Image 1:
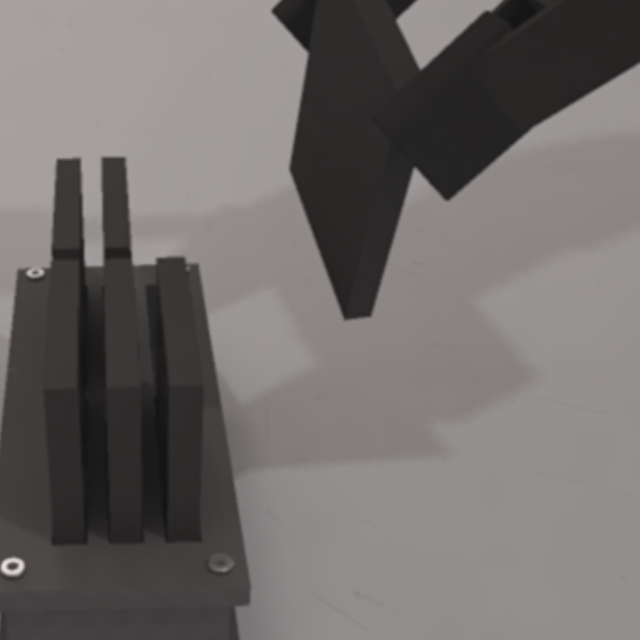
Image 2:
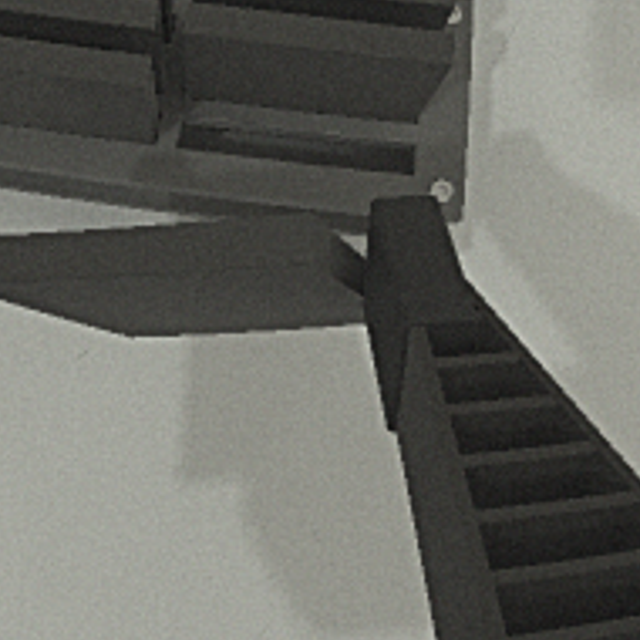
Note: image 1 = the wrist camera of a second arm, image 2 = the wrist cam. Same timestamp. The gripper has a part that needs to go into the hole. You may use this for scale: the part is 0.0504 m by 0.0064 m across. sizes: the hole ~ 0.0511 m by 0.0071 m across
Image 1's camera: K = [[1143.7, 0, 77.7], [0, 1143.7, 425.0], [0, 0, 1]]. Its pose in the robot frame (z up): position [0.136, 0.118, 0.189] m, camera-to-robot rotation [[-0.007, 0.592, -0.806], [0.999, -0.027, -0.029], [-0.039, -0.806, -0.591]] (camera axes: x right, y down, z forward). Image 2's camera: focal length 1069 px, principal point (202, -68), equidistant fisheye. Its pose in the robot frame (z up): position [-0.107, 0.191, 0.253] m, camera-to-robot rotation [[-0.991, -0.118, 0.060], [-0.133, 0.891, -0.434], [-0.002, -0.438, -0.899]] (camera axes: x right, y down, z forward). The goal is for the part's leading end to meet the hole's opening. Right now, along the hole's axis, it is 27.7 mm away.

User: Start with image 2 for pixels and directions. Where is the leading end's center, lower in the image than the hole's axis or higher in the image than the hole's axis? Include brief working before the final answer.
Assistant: Leading end at (260, 314), hole at (297, 146)
Gap along the axis ≈ 27.7 mm
Pushed straight in, it lands at (253, 327)
Its miss has a component of 180.8 px down in the image
Scale that way ≈ 4.67 px/mm
Offset = 180.8 / 4.67 = 38.7 mm
Final answer: lower

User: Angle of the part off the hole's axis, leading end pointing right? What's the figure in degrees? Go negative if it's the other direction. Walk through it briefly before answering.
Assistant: Leading end at (260, 314)
50 mm back along its center line: (155, 270)
If it were straight, that would be at (279, 279)
The difference has a component of 124.1 px left
At about 7.39 px/mm, that's 124.1 / 7.39 = 16.8 mm
Its tail end leans asin(16.8 / 50) = 20° that way, so its leading end points right
Final answer: 20

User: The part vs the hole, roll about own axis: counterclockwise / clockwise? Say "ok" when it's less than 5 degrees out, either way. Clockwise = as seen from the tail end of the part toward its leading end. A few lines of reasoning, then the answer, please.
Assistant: Across its leading end, its midline runs from (260, 297) to (261, 331)
Matched to the hole, that would run from (262, 297) to (258, 331)
So it's rolled about 8° counterclockwise
Final answer: counterclockwise

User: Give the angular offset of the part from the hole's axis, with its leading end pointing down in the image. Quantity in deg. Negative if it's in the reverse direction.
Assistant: 2
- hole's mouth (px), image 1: (162, 332)
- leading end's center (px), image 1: (327, 239)
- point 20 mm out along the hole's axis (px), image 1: (163, 264)
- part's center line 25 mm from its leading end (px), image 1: (344, 162)
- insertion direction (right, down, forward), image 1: [0.04, 0.81, 0.59]
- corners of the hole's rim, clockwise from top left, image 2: (181, 115), (415, 143), (413, 175), (176, 147)
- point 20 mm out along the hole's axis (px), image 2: (305, 120)
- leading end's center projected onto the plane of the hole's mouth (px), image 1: (318, 337)

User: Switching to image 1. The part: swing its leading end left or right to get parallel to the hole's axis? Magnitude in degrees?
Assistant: 3 degrees right

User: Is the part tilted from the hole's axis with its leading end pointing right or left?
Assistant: left
